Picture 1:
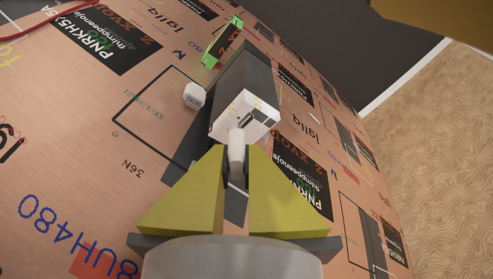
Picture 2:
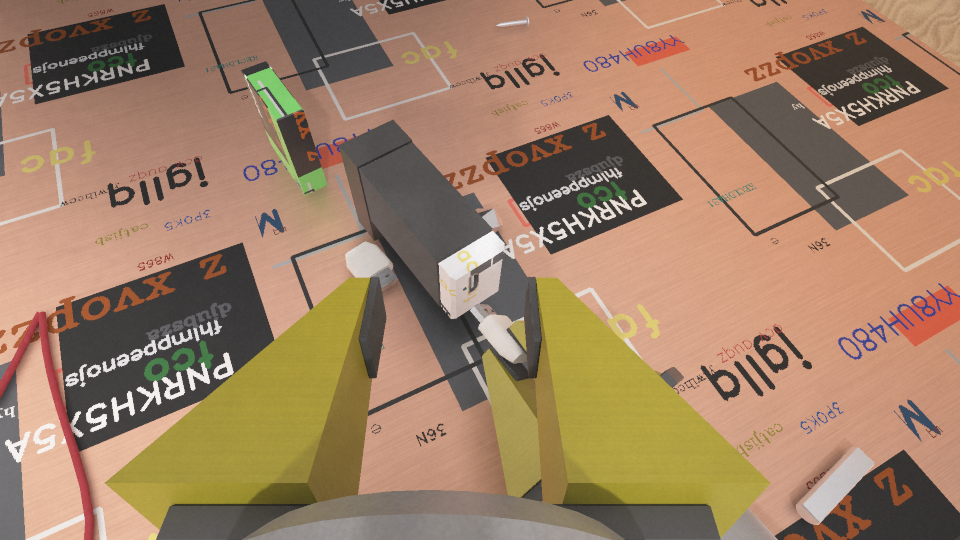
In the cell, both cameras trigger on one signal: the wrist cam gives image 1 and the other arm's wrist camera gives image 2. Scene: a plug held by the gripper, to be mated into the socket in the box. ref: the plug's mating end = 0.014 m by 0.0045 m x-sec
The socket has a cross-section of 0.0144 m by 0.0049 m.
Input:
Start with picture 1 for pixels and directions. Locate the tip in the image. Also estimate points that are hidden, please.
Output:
[237, 131]
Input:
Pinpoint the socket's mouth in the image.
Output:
[245, 121]
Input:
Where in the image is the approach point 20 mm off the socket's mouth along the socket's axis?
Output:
[245, 143]
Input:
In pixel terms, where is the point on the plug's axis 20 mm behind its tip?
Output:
[236, 155]
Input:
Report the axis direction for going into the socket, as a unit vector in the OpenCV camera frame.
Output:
[-0.01, -0.69, 0.72]
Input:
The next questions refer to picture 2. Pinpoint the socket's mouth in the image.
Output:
[473, 282]
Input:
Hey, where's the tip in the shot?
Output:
[480, 307]
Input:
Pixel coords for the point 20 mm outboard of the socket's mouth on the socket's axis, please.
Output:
[500, 314]
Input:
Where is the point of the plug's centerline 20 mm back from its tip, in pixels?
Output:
[507, 339]
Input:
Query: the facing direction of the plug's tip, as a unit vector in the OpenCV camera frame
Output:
[-0.60, -0.68, 0.42]
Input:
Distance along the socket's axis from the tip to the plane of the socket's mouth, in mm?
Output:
11 mm
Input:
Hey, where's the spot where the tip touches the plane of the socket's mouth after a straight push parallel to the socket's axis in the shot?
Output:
[465, 289]
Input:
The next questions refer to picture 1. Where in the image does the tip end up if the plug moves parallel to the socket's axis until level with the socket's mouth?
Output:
[237, 120]
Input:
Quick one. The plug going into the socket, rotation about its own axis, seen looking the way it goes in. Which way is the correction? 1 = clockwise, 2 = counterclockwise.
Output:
1
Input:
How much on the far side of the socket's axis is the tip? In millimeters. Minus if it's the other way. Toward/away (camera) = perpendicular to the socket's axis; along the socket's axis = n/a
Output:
-1
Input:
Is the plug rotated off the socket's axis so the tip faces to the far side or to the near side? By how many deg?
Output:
1° to the far side
